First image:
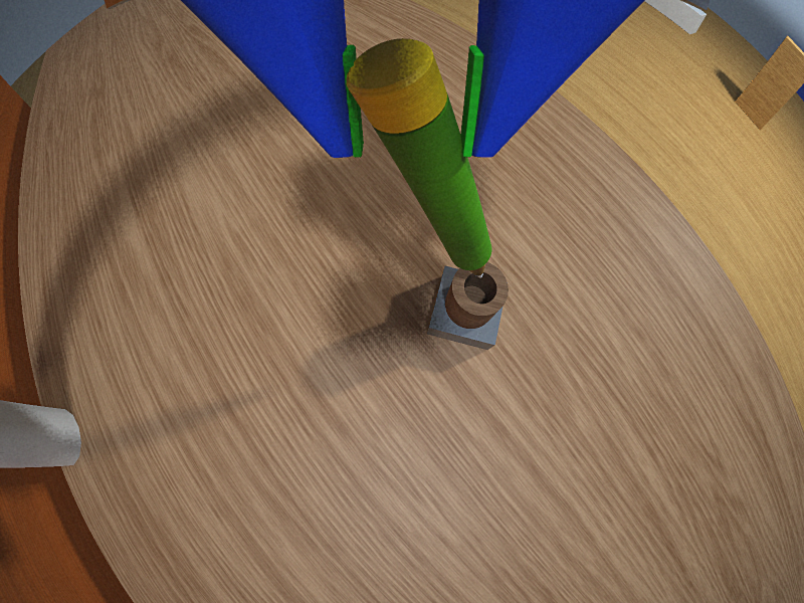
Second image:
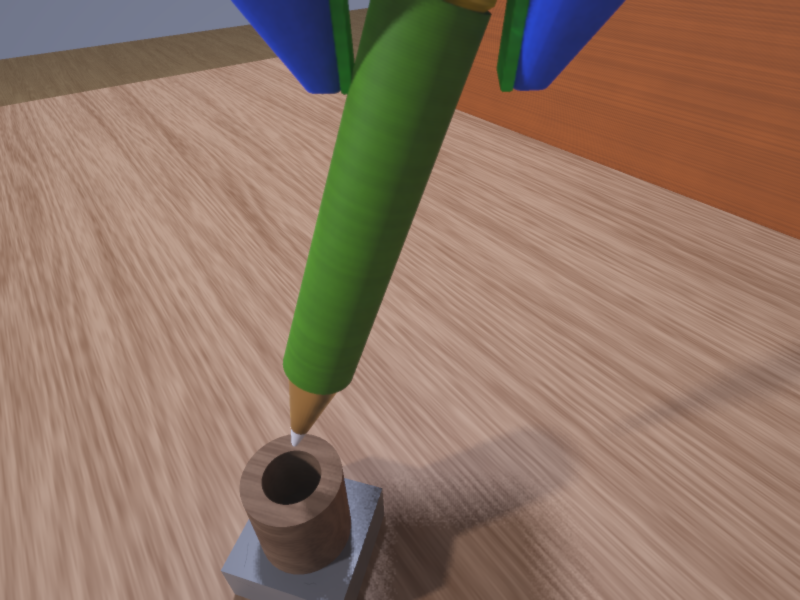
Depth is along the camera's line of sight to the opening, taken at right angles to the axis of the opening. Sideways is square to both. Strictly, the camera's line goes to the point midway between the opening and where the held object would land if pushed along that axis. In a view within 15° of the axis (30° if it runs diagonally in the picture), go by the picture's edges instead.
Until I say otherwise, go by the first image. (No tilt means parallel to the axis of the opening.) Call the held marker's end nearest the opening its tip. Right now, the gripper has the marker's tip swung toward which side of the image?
Right

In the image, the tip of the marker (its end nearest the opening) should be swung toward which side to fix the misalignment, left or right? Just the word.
left

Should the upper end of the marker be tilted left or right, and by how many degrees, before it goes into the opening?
Right, 19 degrees

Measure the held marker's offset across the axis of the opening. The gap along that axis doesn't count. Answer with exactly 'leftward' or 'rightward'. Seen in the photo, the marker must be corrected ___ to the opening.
rightward

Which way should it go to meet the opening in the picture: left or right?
Right
